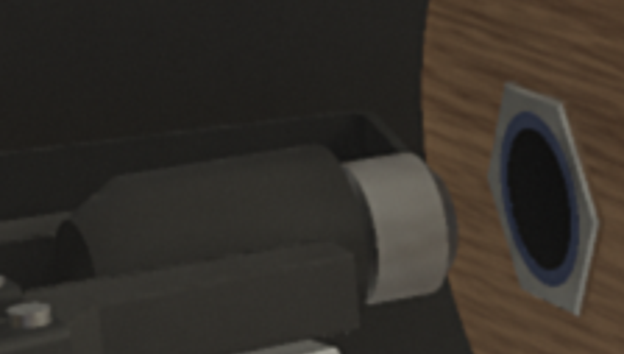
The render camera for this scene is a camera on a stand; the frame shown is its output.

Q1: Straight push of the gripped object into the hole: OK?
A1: Yes. It's lined up and straight, so guide it straight in.
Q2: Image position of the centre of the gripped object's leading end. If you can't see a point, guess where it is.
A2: [437, 219]
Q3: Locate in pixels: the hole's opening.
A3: [539, 199]
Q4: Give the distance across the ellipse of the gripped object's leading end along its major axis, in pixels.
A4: 98
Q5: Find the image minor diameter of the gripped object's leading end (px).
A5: 38
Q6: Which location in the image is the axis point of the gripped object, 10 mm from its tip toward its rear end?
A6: [360, 233]
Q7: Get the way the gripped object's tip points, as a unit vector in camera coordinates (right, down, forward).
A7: [0.87, -0.19, 0.46]
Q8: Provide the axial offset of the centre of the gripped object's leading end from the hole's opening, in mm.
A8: 14
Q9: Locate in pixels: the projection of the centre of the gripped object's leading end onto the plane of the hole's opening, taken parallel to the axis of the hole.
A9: [539, 200]
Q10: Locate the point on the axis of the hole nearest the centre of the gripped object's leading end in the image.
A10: [437, 218]
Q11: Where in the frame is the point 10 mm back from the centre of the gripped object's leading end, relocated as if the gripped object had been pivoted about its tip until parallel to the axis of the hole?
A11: [361, 234]
